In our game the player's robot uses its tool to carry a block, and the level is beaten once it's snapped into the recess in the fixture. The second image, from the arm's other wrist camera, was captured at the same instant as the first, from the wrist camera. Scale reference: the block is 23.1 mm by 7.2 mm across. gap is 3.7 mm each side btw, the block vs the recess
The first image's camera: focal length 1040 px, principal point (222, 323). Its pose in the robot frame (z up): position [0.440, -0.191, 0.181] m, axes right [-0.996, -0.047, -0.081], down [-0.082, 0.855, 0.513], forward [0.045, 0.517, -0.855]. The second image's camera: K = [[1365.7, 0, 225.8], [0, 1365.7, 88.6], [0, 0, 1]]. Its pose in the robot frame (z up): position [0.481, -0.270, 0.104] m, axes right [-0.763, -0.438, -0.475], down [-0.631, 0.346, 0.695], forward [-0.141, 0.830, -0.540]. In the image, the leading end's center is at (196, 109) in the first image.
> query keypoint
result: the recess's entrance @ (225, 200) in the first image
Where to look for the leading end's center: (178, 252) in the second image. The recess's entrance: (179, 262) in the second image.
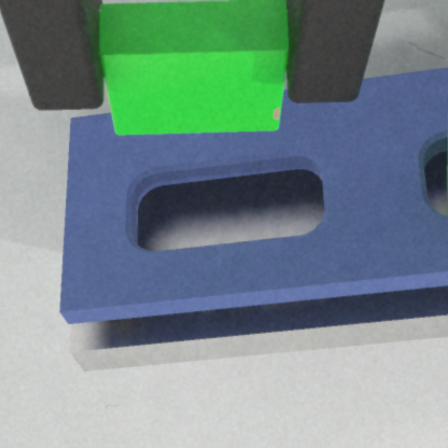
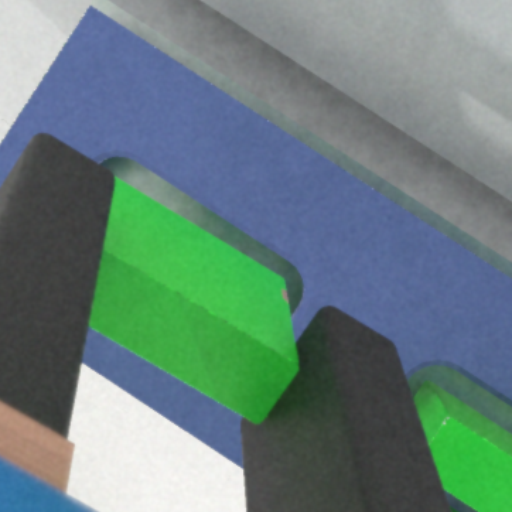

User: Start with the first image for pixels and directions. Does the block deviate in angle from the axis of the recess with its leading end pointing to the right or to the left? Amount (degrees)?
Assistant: Left, 8 degrees

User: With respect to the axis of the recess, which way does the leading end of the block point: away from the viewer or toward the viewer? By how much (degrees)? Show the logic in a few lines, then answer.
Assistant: If it were straight, the block would be seen about 40° from end-on
It's seen about 28° from end-on
Its tail end leans 40 - 28 = 12° toward the viewer, so its leading end points away from the viewer
So: Away, 12 degrees

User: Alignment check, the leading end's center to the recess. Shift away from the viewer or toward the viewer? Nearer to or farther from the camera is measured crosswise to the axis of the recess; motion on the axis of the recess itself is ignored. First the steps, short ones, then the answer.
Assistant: Leading end at (196, 109), recess at (225, 200)
Gap along the axis ≈ 18.8 mm
Pushed straight in, it lands at (220, 183)
Its miss has a component of 17.4 px away from the viewer
Scale that way ≈ 5.26 px/mm
Offset = 17.4 / 5.26 = 3.3 mm
So: Toward

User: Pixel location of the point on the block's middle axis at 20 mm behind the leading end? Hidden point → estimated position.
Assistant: (193, 33)

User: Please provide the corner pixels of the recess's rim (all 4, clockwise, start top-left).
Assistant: (131, 173), (319, 150), (325, 229), (129, 251)

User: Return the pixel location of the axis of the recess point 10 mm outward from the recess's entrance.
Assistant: (213, 163)

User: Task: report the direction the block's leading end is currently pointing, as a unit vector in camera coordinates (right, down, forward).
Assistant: [-0.01, 0.28, 0.96]

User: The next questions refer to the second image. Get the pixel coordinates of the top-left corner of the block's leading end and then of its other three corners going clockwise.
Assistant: (104, 169), (287, 280), (250, 332), (69, 224)

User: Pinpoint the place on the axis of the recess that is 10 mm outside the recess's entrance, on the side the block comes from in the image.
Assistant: (173, 272)

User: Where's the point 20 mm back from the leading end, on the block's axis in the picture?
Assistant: (176, 328)

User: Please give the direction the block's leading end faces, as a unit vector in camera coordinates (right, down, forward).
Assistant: [-0.02, -0.24, 0.97]

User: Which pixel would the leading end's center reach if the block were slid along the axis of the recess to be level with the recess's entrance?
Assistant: (189, 236)

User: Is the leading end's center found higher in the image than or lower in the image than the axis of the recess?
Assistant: Higher
